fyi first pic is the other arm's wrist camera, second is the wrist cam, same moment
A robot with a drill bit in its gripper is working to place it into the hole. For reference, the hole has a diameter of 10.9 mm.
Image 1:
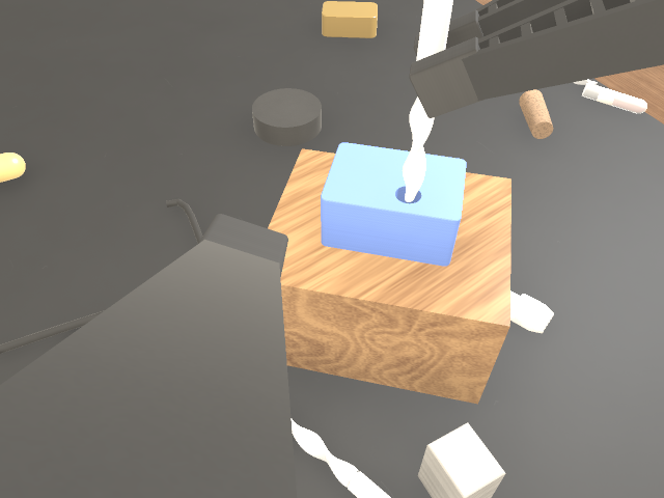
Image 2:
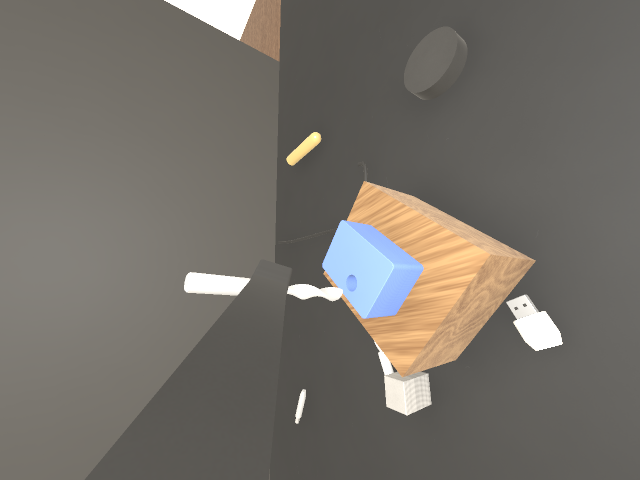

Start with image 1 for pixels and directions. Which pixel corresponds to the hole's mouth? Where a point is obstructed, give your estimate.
(408, 194)

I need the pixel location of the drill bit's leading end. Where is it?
(410, 196)

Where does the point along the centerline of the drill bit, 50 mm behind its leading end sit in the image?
(427, 75)

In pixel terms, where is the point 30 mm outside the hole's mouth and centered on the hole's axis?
(416, 134)

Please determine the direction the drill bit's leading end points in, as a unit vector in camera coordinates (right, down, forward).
[-0.03, 0.75, 0.66]

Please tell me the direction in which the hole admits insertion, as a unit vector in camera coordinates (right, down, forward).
[-0.01, 0.68, 0.73]

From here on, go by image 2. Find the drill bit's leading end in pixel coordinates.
(339, 294)

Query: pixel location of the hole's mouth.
(351, 283)

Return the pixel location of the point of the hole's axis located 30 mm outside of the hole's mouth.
(312, 283)

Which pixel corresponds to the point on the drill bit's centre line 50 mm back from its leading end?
(269, 288)

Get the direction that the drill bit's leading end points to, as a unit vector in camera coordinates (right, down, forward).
[0.78, 0.18, 0.60]

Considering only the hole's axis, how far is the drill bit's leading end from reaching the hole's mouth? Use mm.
7 mm

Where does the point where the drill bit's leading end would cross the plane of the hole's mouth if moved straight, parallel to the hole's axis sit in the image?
(347, 294)

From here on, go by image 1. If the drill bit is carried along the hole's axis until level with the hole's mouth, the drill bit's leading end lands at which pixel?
(408, 208)

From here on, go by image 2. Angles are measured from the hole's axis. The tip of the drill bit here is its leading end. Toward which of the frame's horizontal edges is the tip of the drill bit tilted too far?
Toward the bottom edge

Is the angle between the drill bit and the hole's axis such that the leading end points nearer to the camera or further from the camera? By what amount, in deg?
Further, 4°

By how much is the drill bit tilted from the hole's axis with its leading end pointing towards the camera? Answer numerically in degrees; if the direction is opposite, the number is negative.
-4

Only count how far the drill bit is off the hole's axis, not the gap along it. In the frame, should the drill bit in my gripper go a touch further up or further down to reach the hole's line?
up

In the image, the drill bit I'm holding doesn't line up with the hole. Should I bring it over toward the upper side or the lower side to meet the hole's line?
upper

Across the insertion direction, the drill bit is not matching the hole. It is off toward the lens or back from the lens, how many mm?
Back from the lens, 5 mm.

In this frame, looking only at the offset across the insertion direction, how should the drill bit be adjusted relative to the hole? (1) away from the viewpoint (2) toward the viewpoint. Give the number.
2

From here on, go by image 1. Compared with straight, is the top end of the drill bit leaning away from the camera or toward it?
Away

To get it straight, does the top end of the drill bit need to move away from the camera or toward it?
Toward
